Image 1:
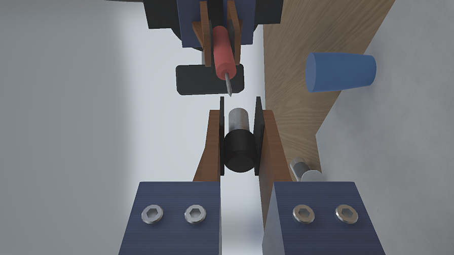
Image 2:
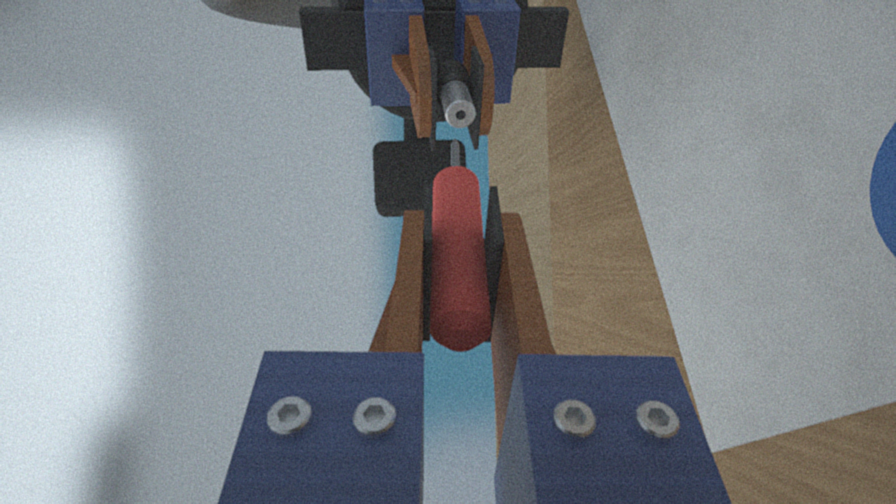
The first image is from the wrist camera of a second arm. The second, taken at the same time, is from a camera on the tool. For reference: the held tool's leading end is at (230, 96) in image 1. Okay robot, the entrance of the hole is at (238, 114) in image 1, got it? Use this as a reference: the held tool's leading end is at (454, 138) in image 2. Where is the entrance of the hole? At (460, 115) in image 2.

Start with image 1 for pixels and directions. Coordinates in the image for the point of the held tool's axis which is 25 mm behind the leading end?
(224, 63)

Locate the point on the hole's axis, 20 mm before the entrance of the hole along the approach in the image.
(236, 85)

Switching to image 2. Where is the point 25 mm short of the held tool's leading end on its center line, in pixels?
(456, 206)

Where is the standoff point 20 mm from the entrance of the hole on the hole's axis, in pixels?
(472, 156)

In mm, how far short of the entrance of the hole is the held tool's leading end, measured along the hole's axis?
10.8 mm

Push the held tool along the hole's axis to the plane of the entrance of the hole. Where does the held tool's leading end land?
(449, 117)

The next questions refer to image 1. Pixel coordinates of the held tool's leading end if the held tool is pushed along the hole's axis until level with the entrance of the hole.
(231, 113)

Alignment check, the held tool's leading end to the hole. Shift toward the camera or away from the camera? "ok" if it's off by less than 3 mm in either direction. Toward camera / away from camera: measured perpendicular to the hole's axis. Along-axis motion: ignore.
ok

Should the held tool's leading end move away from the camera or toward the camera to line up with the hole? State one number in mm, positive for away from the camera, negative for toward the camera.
0.7

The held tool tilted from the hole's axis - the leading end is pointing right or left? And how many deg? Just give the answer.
Right, 5.7°

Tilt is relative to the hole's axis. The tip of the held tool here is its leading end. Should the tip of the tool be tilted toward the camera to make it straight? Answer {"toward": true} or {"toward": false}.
{"toward": true}

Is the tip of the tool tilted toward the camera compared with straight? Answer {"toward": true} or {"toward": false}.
{"toward": false}
